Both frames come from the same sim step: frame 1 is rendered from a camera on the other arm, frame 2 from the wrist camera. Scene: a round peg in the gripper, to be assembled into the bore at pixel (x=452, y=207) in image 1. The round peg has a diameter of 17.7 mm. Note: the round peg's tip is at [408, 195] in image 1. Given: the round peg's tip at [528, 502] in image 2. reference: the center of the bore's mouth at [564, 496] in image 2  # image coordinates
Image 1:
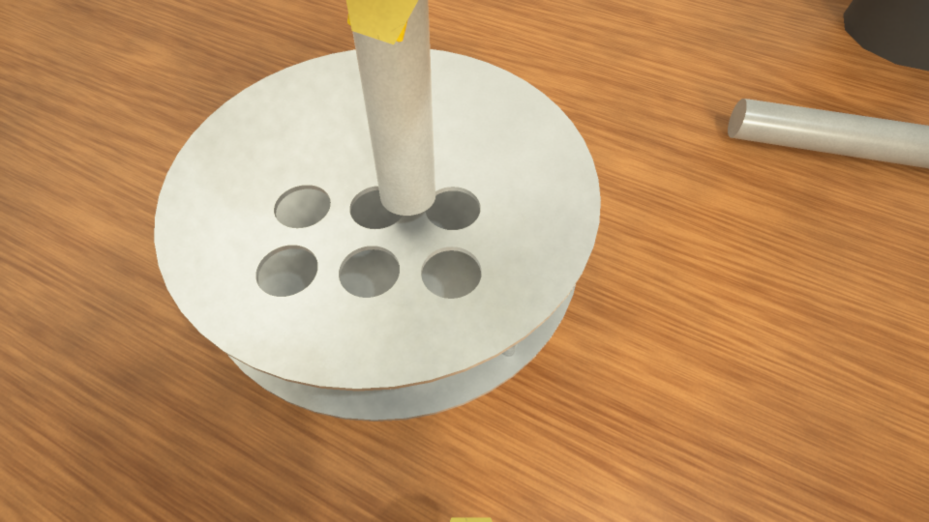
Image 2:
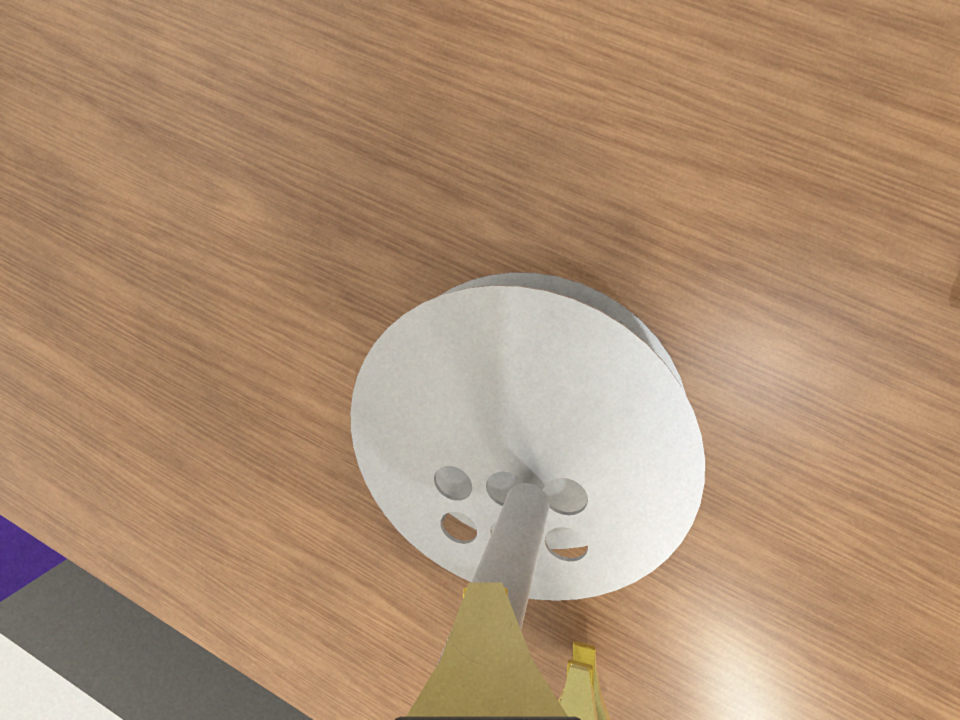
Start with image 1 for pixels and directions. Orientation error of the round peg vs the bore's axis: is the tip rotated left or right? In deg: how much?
1 degree left

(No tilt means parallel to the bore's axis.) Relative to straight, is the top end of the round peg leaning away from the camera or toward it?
It leans 5 degrees away from the camera.

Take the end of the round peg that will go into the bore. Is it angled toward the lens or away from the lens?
Toward the lens

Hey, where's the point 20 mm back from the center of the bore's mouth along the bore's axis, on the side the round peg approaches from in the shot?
[452, 165]

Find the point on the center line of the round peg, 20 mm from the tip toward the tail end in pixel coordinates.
[403, 145]

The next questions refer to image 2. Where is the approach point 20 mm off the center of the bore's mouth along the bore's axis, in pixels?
[559, 531]

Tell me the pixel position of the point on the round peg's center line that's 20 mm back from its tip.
[517, 533]

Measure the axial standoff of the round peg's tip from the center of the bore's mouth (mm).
6.1

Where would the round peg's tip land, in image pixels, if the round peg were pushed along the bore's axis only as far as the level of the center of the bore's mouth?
[530, 492]

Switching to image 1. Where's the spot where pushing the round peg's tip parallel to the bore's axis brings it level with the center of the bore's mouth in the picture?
[409, 207]
